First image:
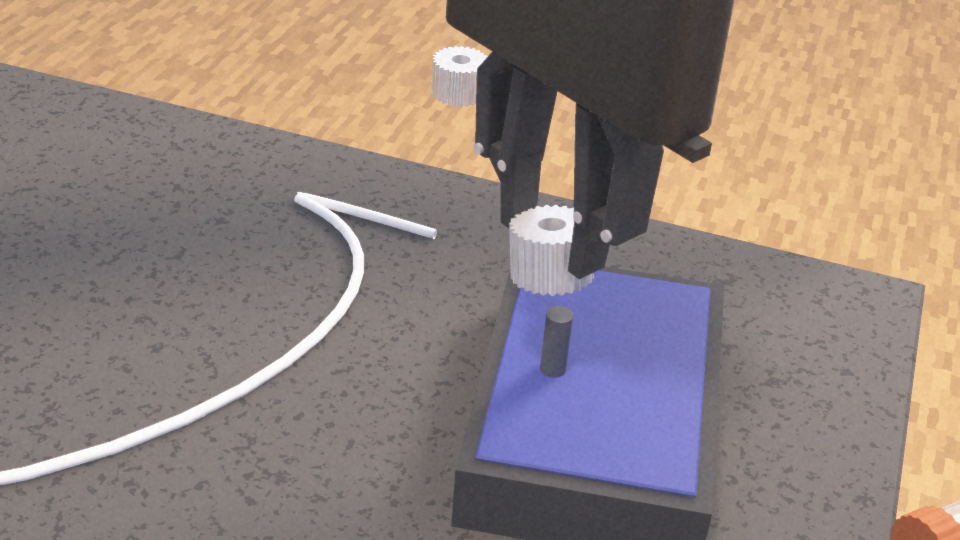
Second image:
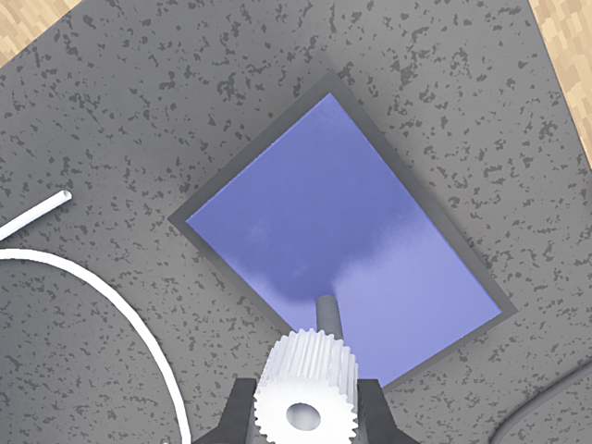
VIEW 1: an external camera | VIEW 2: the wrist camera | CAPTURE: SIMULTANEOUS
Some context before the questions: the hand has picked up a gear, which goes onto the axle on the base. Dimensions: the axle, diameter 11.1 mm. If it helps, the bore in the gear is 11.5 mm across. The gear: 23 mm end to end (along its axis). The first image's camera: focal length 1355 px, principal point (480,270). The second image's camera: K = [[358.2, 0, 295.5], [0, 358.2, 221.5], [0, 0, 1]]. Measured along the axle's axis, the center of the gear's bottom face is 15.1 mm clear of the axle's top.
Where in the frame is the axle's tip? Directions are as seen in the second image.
(330,343)

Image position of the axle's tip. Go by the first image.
(559,314)

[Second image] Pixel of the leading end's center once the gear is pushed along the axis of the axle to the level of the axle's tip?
(312,341)

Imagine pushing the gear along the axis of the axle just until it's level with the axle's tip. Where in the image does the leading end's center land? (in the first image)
(548,303)

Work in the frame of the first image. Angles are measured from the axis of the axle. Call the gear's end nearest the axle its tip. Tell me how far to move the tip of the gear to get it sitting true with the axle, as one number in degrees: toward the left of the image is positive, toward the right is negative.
6°

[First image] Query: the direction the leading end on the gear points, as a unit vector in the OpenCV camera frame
[0.02, 0.87, 0.49]

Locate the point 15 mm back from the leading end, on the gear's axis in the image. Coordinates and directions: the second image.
(307,397)

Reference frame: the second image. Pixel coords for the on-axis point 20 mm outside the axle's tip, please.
(334,378)

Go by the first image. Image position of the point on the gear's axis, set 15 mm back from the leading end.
(551,242)

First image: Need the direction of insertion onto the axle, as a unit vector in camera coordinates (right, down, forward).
[-0.06, 0.80, 0.60]

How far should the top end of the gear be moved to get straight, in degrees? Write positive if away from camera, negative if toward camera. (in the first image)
-7°

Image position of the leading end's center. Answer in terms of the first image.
(551,274)

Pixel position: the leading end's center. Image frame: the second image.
(312,367)

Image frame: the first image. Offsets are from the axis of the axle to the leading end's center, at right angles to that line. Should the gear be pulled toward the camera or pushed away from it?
pulled

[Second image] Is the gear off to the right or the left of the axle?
It's off to the left.

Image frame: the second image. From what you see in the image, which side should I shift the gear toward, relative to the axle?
The right

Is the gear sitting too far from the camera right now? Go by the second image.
No

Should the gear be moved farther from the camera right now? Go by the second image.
Yes

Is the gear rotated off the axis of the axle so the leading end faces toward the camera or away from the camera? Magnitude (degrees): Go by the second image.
1 deg away
